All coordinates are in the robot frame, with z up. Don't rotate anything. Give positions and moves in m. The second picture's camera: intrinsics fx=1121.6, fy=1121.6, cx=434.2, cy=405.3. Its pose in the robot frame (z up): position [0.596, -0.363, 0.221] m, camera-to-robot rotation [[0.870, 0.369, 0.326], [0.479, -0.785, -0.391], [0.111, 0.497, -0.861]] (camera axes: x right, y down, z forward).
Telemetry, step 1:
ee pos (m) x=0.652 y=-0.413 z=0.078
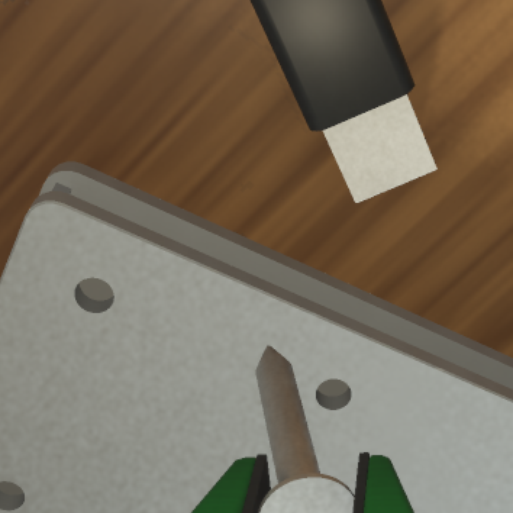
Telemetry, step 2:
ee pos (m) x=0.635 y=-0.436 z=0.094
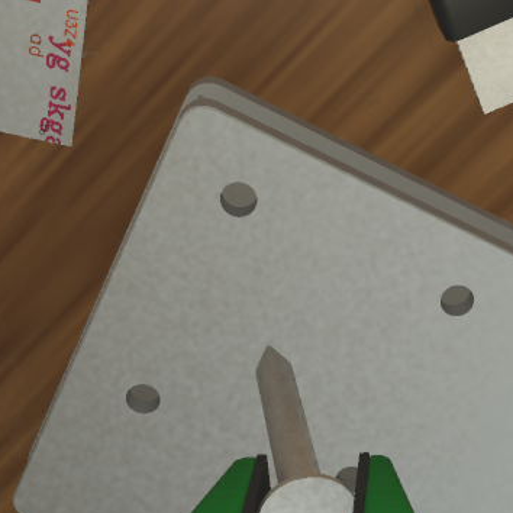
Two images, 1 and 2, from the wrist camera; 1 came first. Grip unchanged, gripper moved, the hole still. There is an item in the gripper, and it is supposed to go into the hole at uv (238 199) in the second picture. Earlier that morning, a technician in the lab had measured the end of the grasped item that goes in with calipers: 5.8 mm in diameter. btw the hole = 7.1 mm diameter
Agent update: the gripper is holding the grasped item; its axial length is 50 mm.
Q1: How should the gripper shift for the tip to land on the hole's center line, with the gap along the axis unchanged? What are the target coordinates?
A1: x=0.625 y=-0.430 z=0.094
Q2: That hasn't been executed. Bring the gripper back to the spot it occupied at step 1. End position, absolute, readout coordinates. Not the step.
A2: x=0.652 y=-0.413 z=0.078
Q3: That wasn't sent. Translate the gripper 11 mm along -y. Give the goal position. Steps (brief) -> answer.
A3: Now at x=0.635 y=-0.436 z=0.094
Move by x=0.000 y=-0.011 z=0.000
x: 0.635 + 0.000 = 0.635
y: -0.436 - 0.011 = -0.447
z: 0.094 + 0.000 = 0.094
Final answer: x=0.635 y=-0.447 z=0.094
